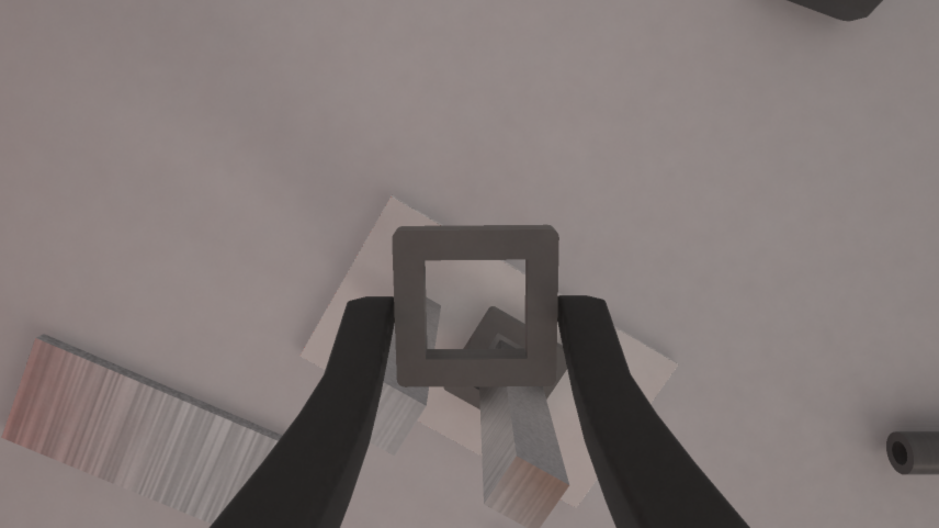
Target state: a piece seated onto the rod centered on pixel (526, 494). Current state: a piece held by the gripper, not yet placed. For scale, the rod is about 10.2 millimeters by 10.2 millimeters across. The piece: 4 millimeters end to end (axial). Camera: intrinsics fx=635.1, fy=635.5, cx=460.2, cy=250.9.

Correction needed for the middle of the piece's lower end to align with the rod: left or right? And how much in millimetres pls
Right, 4.4 mm
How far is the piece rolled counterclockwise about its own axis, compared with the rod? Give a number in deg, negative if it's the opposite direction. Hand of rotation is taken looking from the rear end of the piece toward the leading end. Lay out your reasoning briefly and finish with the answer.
Across its leading end, its midline runs from (397, 302) to (553, 301)
Matched to the rod, that would run from (407, 263) to (541, 340)
So it's rolled about 31° counterclockwise
Answer: +31
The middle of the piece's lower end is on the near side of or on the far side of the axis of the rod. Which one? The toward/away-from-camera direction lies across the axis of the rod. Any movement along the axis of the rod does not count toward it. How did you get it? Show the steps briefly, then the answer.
Leading end at (475, 302), rod at (526, 494)
Gap along the axis ≈ 1.9 mm
Pushed straight on, it lands at (475, 298)
Its miss has a component of 200.5 px to the near side
Scale that way ≈ 5.91 px/mm
Offset = 200.5 / 5.91 = 33.9 mm
Answer: Near side
